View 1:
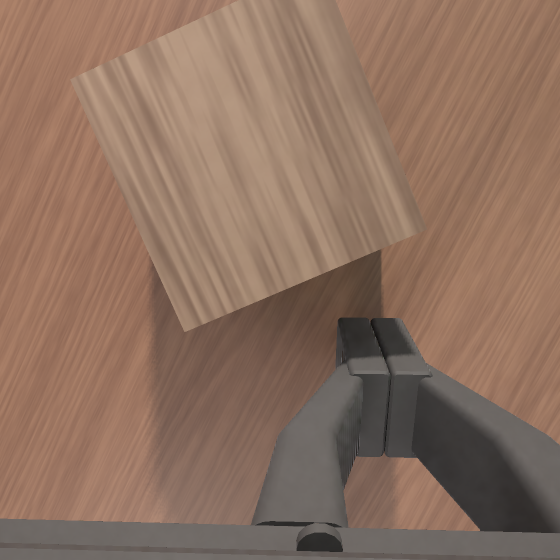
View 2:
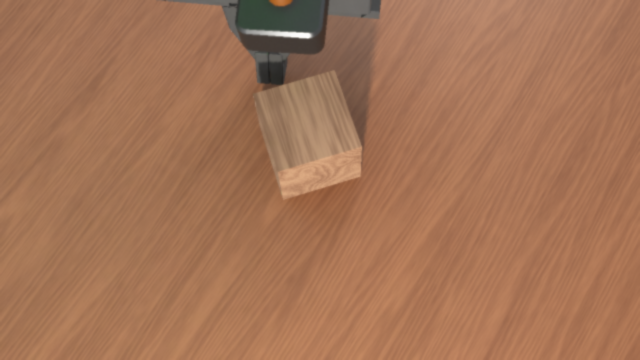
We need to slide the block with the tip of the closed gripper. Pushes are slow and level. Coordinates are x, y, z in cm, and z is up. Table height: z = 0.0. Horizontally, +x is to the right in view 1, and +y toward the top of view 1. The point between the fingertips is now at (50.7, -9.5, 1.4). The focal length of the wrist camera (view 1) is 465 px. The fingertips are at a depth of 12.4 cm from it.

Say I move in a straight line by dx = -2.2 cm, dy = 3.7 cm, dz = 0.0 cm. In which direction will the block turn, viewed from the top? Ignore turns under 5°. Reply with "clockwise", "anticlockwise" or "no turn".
no turn
